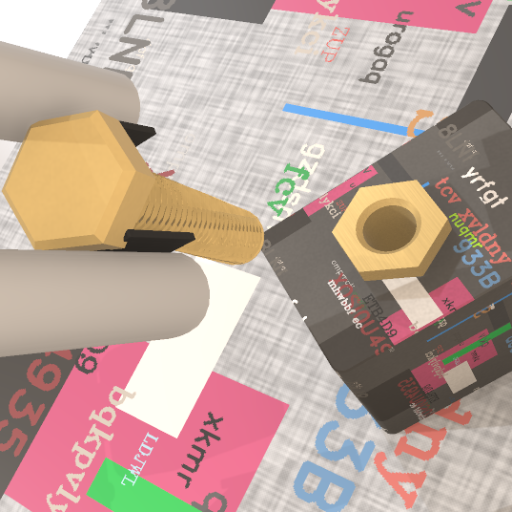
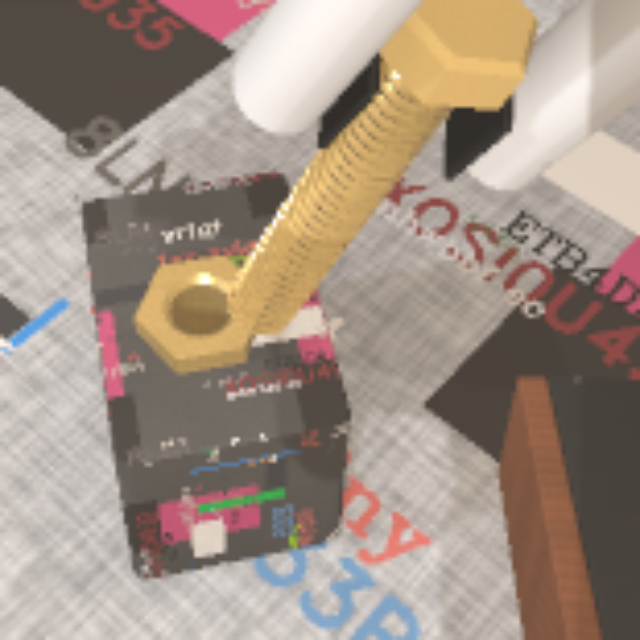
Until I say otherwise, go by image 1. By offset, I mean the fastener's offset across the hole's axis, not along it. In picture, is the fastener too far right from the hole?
No

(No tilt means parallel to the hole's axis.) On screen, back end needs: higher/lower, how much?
Higher, 21°

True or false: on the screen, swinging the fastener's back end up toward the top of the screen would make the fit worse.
False

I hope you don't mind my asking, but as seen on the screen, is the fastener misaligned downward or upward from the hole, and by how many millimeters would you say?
Downward, 15.7 mm

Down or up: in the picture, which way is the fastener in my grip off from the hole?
down
